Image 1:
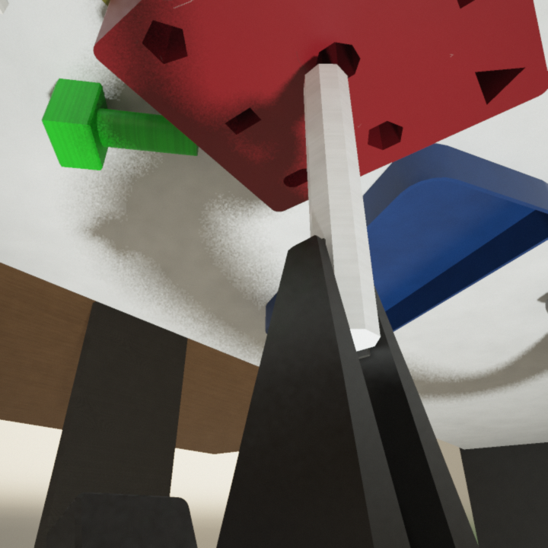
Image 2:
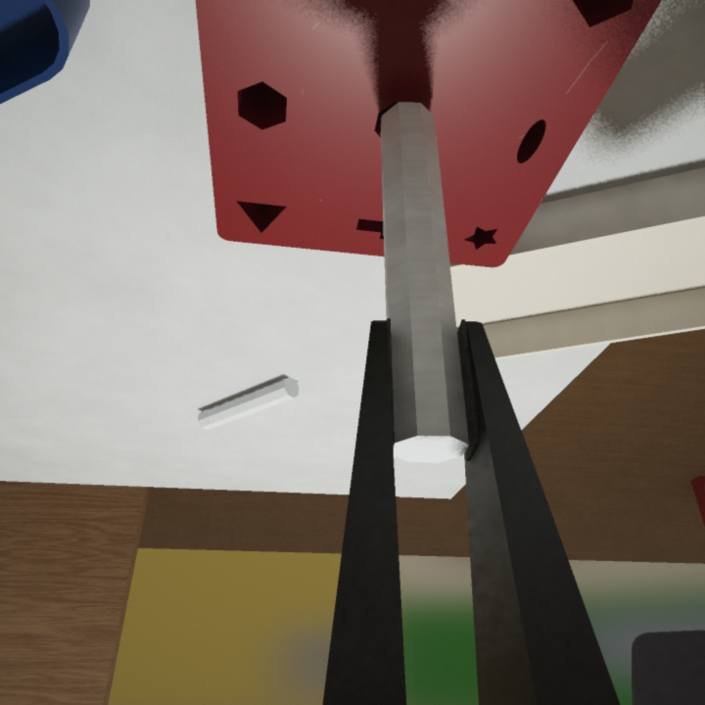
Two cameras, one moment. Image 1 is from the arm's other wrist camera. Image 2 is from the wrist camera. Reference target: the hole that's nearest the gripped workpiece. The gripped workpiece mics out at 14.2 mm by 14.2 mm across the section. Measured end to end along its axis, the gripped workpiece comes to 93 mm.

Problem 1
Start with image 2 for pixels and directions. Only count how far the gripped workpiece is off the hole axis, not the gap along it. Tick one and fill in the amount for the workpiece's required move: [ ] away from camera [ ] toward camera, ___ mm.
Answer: Away from camera, 5 mm
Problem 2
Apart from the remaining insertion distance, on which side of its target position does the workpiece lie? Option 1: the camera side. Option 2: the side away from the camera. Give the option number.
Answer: 1
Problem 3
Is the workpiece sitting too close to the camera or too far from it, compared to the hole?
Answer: Too close
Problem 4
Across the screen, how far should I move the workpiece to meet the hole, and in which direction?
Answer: 2 mm to the left
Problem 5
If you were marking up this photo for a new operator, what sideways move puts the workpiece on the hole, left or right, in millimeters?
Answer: Left, 2 mm
